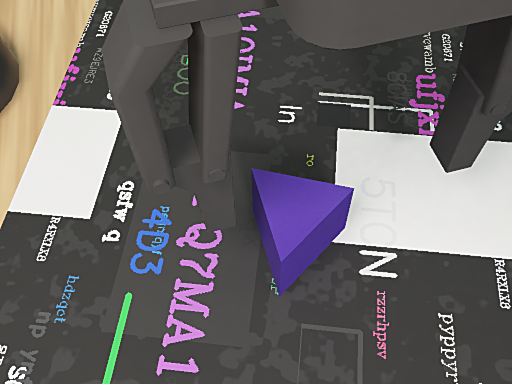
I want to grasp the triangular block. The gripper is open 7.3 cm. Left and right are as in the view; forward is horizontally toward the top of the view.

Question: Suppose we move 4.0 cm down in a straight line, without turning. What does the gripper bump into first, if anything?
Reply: The table
